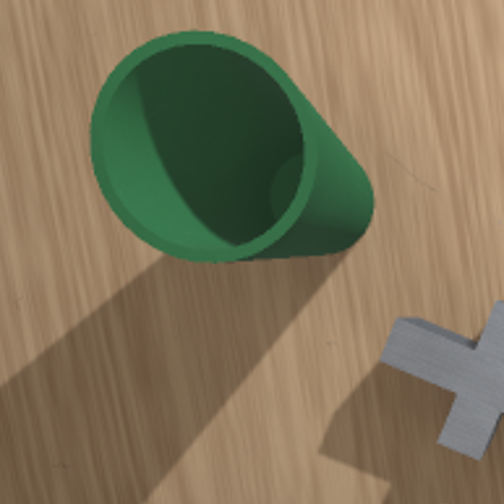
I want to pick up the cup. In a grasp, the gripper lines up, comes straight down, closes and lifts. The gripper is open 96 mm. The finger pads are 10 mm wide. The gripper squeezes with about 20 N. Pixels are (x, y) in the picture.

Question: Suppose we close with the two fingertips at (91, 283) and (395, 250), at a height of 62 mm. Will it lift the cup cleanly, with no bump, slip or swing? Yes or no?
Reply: No
